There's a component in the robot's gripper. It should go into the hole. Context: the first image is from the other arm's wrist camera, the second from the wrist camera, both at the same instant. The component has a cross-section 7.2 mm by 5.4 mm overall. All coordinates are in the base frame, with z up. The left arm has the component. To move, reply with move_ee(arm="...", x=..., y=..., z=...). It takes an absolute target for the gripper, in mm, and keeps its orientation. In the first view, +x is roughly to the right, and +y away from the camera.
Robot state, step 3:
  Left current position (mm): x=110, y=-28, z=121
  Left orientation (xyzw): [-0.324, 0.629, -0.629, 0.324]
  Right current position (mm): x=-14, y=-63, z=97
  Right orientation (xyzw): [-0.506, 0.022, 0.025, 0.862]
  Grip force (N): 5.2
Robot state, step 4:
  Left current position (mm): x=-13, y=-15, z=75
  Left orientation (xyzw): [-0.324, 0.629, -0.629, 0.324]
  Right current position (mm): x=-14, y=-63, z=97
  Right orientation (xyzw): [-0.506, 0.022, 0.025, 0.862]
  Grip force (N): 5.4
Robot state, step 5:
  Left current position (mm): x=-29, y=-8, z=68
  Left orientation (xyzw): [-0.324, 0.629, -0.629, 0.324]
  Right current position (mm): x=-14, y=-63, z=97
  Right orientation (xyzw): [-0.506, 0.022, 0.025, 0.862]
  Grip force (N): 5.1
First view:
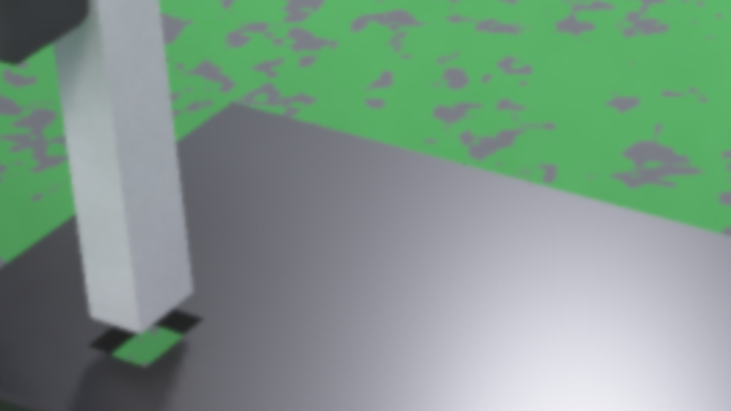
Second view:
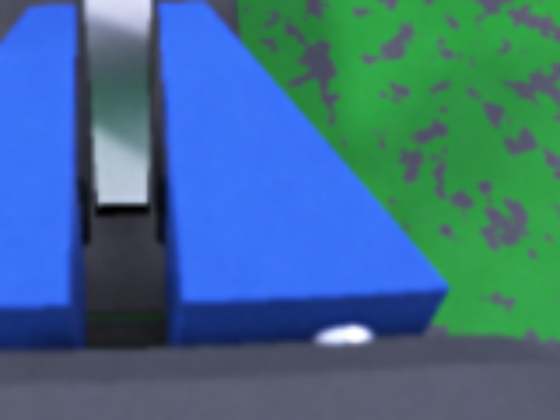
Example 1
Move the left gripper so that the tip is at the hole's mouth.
move_ee(arm="left", x=-29, y=-8, z=65)
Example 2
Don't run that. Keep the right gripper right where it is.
move_ee(arm="right", x=-14, y=-63, z=97)
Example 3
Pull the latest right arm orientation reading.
[-0.506, 0.022, 0.025, 0.862]
